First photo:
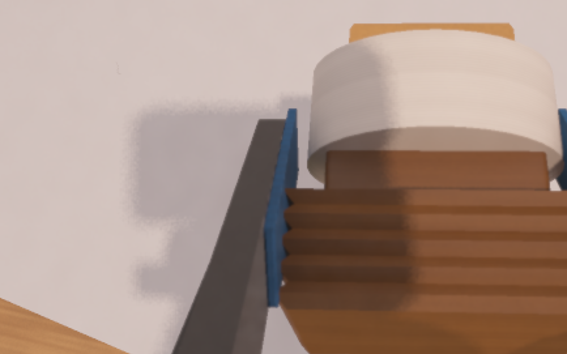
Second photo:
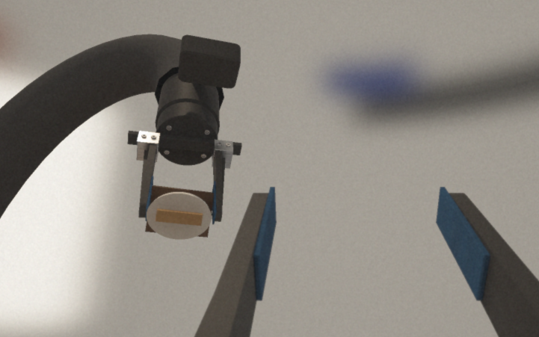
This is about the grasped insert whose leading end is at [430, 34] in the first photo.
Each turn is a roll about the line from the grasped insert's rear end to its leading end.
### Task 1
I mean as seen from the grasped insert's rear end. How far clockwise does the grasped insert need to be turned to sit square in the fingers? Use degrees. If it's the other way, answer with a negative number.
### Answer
2.8
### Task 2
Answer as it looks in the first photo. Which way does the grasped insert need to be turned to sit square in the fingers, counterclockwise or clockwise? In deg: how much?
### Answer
2.8° clockwise
